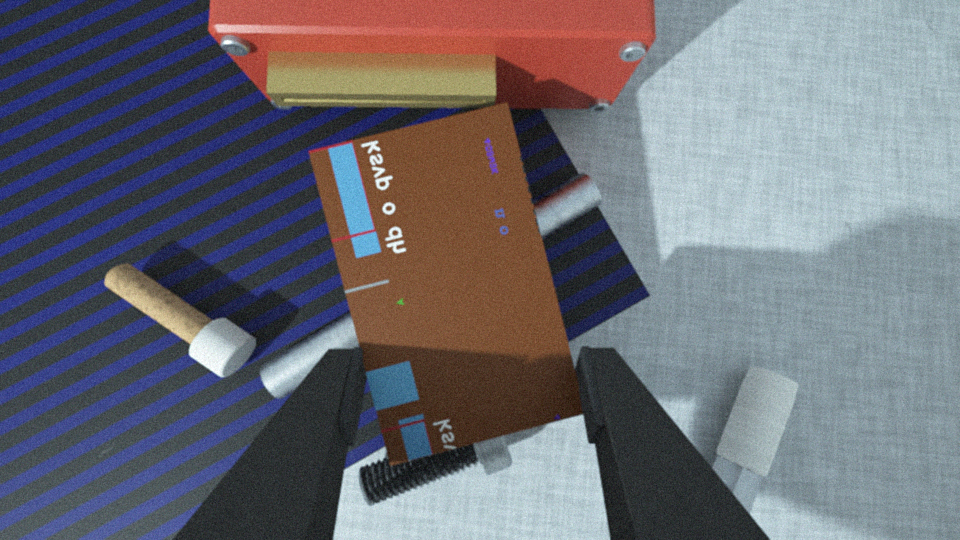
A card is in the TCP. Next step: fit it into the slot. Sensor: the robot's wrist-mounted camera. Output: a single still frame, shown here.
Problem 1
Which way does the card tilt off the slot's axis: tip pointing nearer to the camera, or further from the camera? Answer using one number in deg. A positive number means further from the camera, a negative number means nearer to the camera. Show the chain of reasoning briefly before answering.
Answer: If it were straight, the card would be seen about 67° from end-on
It's seen about 72° from end-on
Its back end leans 72 - 67 = 5° further from the camera, so its tip points nearer to the camera
Final answer: -5

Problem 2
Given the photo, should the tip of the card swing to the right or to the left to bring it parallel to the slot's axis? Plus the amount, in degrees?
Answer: right, 15°

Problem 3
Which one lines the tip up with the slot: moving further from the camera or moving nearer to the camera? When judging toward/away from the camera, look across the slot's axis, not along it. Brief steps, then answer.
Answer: Tip at (408, 126), slot at (384, 100)
Gap along the axis ≈ 8.7 mm
Pushed straight in, it lands at (409, 95)
Its miss has a component of 7.4 px nearer to the camera
Scale that way ≈ 1.74 px/mm
Offset = 7.4 / 1.74 = 4.3 mm
Final answer: further
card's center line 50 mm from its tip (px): (455, 309)
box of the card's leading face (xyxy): [313, 103, 502, 150]
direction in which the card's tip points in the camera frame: [-0.25, -0.97, -0.02]
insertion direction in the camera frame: [0.00, -0.99, 0.11]
